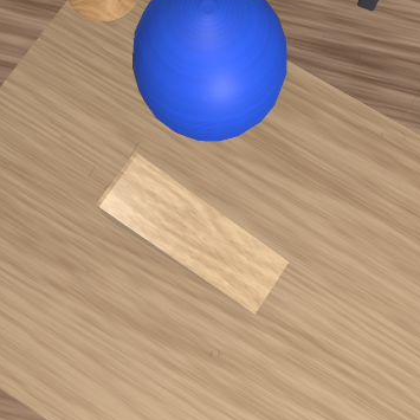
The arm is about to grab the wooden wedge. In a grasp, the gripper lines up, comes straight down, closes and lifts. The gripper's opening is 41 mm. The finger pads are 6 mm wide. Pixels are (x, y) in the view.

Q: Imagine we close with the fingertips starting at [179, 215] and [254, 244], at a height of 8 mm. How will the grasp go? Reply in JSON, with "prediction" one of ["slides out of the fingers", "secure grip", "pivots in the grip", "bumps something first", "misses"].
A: {"prediction": "bumps something first"}
